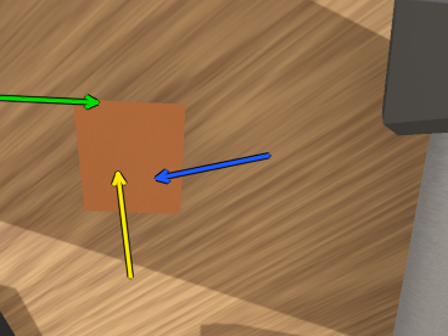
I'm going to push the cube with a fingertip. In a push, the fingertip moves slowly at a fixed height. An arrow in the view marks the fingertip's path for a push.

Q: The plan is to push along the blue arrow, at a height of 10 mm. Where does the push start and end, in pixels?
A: From (268, 155) to (157, 178)

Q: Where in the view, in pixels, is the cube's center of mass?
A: (137, 156)

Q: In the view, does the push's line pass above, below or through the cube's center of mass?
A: Below it

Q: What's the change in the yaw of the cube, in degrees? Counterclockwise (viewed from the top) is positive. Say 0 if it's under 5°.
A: -23
